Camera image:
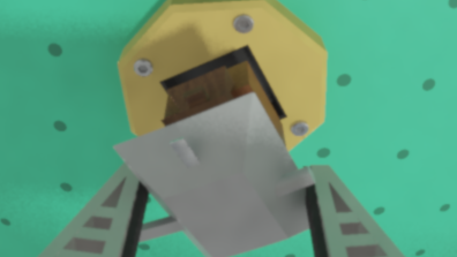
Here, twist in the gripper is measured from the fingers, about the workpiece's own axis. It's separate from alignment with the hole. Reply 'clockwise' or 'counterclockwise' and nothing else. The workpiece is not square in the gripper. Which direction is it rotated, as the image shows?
counterclockwise

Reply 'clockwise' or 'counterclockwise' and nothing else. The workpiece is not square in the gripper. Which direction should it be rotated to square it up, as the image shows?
clockwise

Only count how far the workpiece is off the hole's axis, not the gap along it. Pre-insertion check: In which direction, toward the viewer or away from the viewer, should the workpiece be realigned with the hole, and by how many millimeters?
Away from the viewer, 3.6 mm

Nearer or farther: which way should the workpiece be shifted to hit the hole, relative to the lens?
Farther
